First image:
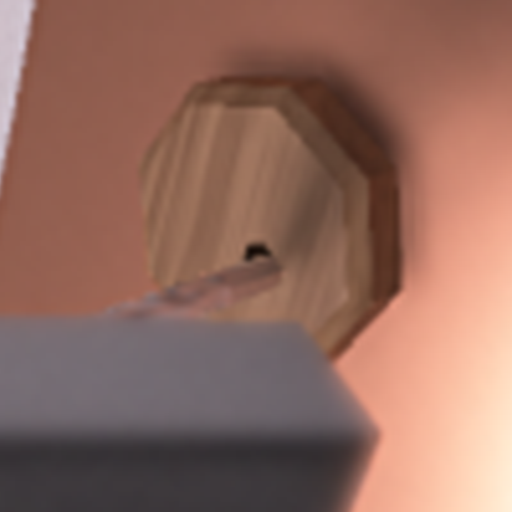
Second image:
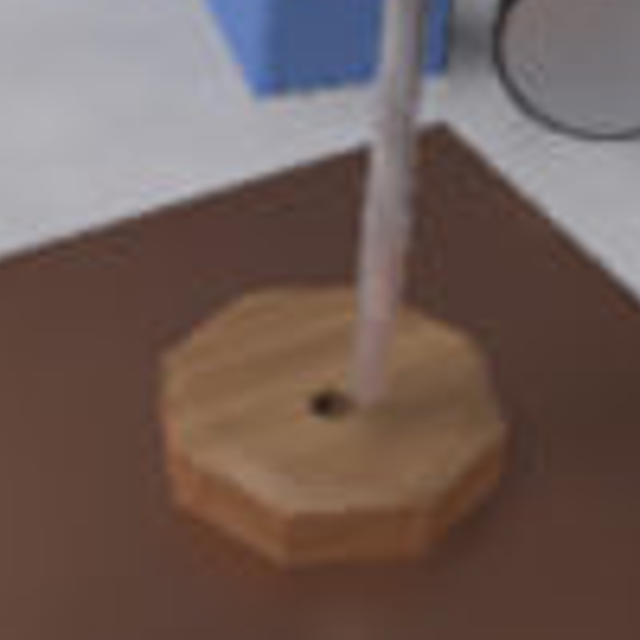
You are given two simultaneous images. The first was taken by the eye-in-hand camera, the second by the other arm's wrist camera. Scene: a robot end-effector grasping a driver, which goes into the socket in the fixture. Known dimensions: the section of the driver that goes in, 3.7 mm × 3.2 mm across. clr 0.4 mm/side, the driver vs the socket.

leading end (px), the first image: (270, 271)
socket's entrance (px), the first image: (258, 261)
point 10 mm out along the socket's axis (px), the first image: (204, 281)
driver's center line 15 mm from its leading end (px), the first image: (186, 301)
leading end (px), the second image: (369, 394)
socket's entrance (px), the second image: (332, 404)
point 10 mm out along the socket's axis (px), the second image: (338, 320)
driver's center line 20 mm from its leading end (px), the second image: (386, 217)
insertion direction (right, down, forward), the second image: [-0.02, 0.84, 0.54]
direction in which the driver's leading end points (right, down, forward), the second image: [-0.03, 0.84, 0.54]
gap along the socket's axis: 3 mm
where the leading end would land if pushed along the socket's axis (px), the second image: (366, 422)
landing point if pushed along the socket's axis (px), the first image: (287, 264)
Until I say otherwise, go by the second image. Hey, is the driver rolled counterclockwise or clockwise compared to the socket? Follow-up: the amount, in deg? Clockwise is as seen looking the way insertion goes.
Hard to tell from this view: somewhere between 17° clockwise and 21° counterclockwise. I'd look again from closer, or from another side.
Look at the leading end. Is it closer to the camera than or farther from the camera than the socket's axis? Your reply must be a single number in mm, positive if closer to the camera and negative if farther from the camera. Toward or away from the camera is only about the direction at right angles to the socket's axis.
+2
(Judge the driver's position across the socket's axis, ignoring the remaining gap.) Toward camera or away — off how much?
2 mm toward the camera.
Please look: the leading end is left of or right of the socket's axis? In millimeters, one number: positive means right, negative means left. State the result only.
+3
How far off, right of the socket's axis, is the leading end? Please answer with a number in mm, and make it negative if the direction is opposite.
+3
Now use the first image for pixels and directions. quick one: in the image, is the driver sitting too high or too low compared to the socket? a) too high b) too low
b
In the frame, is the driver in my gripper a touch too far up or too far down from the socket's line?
down
